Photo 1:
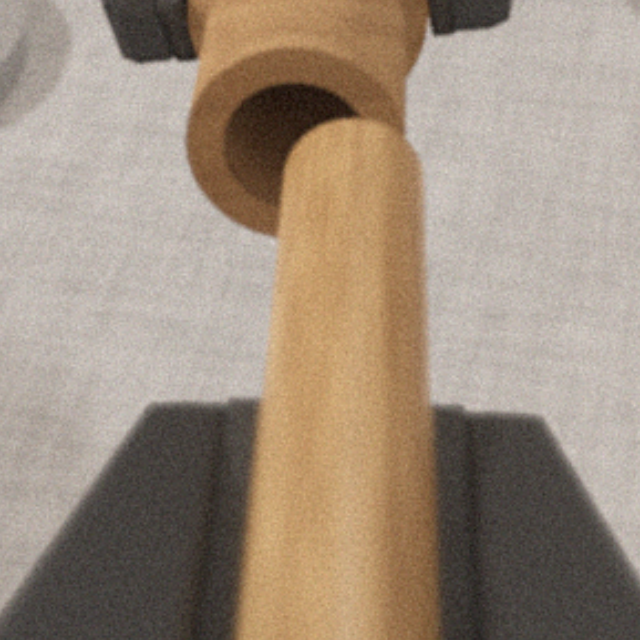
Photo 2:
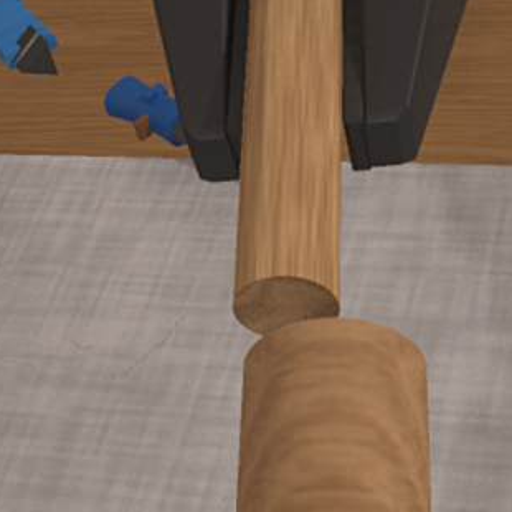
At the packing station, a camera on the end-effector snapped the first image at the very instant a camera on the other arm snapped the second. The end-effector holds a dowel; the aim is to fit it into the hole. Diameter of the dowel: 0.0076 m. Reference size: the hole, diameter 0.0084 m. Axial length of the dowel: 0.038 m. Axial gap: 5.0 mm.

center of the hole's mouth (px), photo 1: [296, 147]
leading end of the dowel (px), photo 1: [354, 180]
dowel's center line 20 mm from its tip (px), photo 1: [346, 413]
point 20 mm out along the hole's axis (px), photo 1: [276, 360]
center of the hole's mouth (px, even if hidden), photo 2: [335, 371]
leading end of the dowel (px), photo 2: [286, 308]
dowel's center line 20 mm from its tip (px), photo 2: [293, 101]
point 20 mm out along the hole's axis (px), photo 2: [337, 153]
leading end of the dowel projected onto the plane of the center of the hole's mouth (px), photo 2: [284, 367]
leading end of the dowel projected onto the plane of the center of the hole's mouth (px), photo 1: [356, 135]
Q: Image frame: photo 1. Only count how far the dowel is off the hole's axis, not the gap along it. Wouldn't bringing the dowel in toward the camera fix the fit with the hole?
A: No
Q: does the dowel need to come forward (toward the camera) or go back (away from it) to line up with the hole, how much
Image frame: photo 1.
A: back, 1.1 mm
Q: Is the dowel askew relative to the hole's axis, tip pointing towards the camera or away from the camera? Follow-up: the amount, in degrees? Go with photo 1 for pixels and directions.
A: 0°
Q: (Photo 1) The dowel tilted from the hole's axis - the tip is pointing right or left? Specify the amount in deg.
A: 0°
